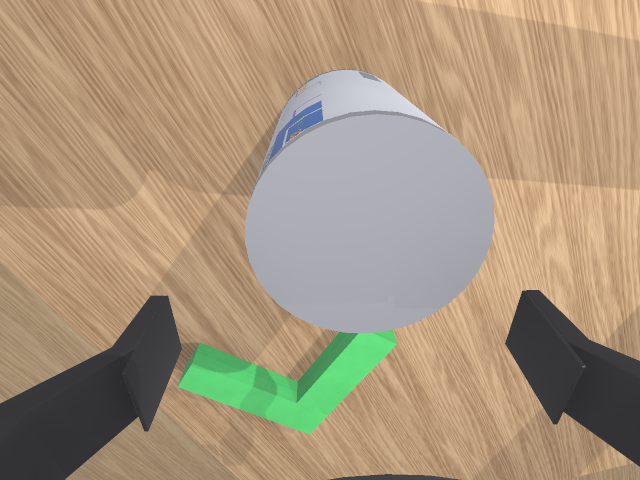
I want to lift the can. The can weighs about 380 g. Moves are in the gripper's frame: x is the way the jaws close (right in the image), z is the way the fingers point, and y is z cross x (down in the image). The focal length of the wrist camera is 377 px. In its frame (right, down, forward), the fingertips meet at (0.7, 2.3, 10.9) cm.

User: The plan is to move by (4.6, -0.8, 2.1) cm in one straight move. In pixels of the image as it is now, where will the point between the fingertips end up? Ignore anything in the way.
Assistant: (479, 257)

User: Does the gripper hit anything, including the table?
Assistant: Yes

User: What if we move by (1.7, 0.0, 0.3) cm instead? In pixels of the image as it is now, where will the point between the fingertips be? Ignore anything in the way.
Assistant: (400, 312)

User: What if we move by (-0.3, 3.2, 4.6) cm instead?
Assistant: (329, 304)
